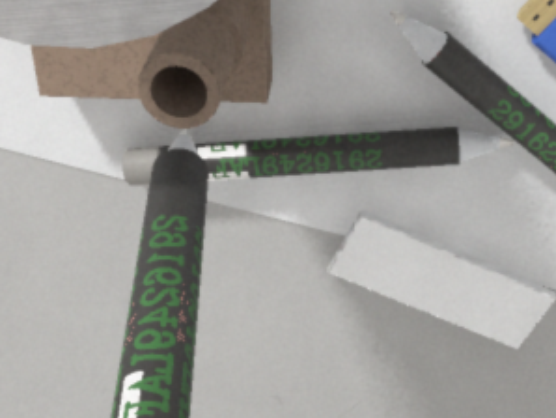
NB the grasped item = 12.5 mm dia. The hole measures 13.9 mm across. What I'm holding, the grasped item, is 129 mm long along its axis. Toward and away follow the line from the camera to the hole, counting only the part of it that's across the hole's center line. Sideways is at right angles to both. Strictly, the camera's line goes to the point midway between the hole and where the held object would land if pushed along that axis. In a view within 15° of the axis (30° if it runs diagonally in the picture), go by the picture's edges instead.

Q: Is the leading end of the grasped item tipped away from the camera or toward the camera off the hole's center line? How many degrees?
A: toward, 1°
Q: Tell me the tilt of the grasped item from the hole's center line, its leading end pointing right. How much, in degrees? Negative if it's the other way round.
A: -6
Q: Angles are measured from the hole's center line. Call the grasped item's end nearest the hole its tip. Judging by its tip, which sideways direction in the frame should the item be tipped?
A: Right
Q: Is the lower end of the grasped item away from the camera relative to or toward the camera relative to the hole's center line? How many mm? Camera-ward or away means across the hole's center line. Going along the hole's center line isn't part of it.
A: away, 2.7 mm
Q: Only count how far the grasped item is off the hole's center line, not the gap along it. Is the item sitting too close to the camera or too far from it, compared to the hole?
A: Too far
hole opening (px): (178, 92)
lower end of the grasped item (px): (185, 131)
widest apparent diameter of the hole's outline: 58 px
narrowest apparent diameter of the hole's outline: 50 px
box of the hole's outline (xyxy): [150, 65, 207, 117]
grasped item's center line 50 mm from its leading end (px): (169, 259)
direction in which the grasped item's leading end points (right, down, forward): [-0.10, -0.61, 0.79]
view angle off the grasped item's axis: 31°
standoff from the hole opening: 12.3 mm
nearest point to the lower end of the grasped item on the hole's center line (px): (170, 114)
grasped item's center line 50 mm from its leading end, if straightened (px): (143, 248)
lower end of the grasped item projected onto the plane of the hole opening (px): (193, 108)
